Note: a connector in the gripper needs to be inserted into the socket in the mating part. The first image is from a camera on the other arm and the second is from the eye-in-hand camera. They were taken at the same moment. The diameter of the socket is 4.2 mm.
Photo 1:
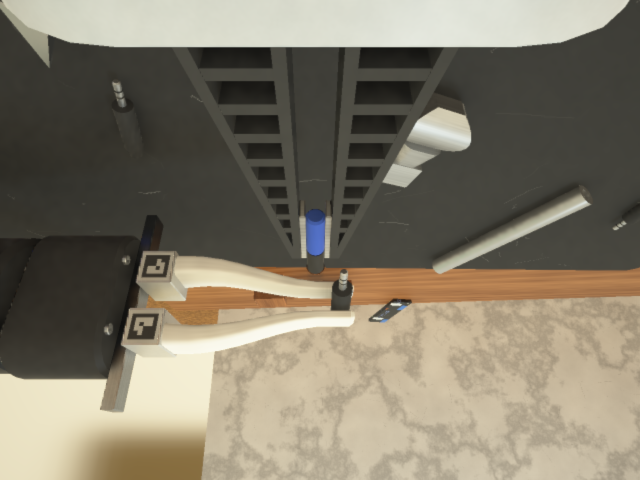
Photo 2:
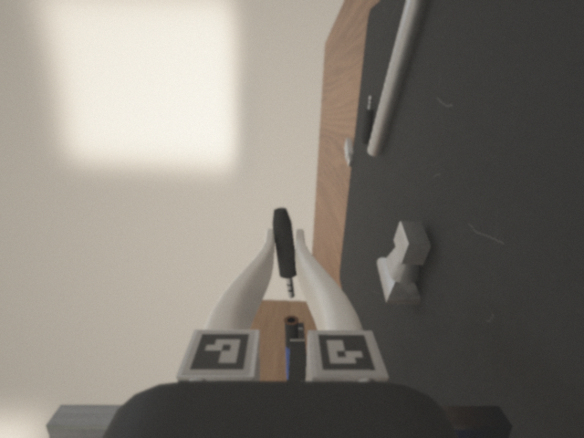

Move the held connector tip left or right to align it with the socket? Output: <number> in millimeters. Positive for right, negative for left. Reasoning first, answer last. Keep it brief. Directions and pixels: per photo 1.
Tip at (344, 271), socket at (315, 266)
Gap along the axis ≈ 5.6 mm
Pushed straight in, it lands at (345, 265)
Its miss has a component of 29.4 px right
Scale that way ≈ 2.38 px/mm
Offset = 29.4 / 2.38 = 12.4 mm
=> -12.4
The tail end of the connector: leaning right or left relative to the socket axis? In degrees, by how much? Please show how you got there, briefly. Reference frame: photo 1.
Tip at (344, 271)
30 mm back along its center line: (340, 303)
If it were straight, that would be at (340, 298)
The difference has a component of 0.6 px right
At about 2.01 px/mm, that's 0.6 / 2.01 = 0.3 mm
Its tail end leans asin(0.3 / 30) = 1° that way, so its tip points left
=> right, 1°
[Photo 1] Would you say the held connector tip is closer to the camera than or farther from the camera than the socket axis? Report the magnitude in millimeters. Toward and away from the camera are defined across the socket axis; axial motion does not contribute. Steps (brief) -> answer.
Photo 1: tip at (344, 271), socket at (315, 266)
Photo 2: tip at (291, 296), socket at (291, 320)
Let g be the gap along the axis, d the offset away from photo 1's camera, and s the offset to the right in photo 1
s ≈ 12.4 mm
In photo 1 it looks 2.2 mm out along the axis: 0.46 g - 0.88 d + 0.07 s = 2.2
In photo 2 it looks 11.9 mm out along the axis: 0.8 g + 0.05 d + 0.59 s = 11.9
Solving: g = 5.6 mm, d = 1.4 mm
=> farther, 1.4 mm
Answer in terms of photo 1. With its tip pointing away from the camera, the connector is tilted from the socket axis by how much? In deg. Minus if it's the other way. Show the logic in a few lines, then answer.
Tip at (344, 271)
30 mm back along its center line: (340, 303)
If it were straight, that would be at (340, 298)
The difference has a component of 5.2 px closer to the camera
At about 1.87 px/mm, that's 5.2 / 1.87 = 2.8 mm
Its tail end leans asin(2.8 / 30) = 5° that way, so its tip points farther from the camera
=> 5
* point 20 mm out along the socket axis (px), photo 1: (315, 286)
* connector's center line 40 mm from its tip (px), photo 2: (282, 227)
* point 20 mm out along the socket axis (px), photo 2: (290, 285)
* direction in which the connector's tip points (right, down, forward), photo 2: [0.11, 0.93, 0.34]
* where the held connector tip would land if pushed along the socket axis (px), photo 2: (291, 305)
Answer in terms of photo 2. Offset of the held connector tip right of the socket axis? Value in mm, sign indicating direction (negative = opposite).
0.4
